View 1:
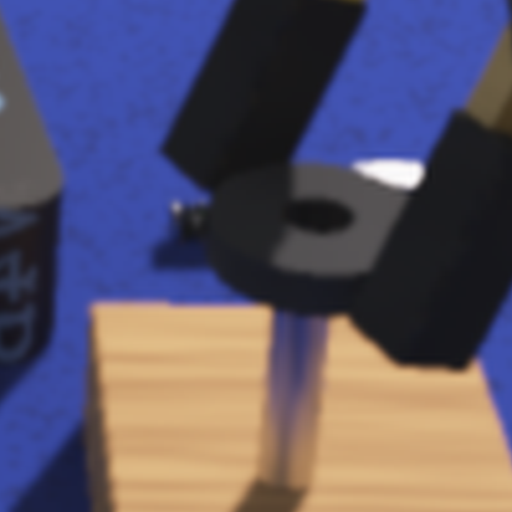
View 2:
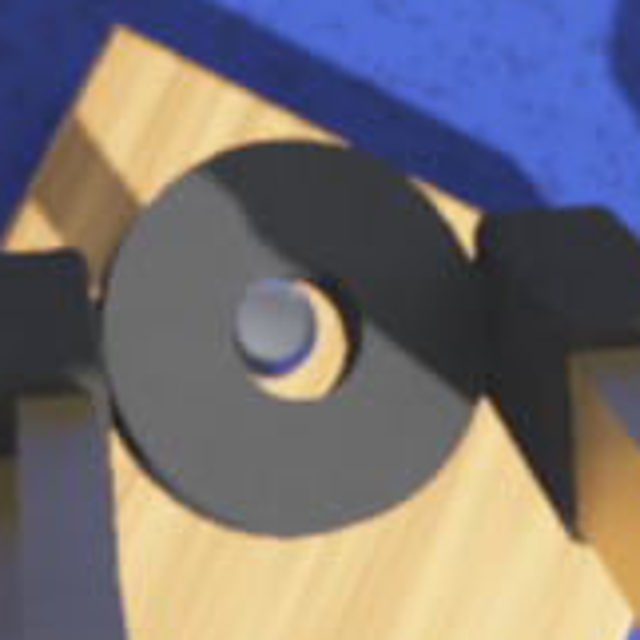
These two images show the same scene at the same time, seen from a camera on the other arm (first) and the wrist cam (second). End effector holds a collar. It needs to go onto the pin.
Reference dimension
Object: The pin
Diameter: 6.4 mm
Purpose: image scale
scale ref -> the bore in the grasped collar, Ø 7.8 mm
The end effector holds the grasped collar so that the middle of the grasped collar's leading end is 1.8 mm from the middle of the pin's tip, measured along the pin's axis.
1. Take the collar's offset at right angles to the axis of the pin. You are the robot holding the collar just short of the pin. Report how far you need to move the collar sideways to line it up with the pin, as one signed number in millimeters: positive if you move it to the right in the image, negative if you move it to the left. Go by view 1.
-1.0 mm

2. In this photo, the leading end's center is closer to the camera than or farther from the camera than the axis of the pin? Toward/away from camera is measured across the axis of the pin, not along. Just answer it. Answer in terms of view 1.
Farther

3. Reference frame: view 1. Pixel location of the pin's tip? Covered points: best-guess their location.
(304, 279)

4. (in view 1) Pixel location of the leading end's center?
(315, 260)

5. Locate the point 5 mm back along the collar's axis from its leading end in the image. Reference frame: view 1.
(318, 218)

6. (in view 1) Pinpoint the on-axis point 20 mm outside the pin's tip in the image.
(320, 110)

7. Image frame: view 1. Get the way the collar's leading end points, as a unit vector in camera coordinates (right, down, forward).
[-0.01, 0.95, 0.32]

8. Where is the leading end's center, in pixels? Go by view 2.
(280, 343)

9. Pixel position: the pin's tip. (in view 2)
(271, 324)

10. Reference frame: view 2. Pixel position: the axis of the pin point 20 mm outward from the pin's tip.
(334, 277)

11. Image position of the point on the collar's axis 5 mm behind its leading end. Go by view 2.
(297, 331)

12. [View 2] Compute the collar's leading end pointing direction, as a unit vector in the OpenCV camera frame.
[-0.17, 0.30, 0.94]

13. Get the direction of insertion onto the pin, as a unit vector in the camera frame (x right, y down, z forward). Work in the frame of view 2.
[-0.14, 0.29, 0.95]

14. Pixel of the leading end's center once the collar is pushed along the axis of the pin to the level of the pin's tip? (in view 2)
(274, 347)

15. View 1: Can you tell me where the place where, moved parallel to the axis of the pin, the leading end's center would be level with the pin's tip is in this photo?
(314, 275)
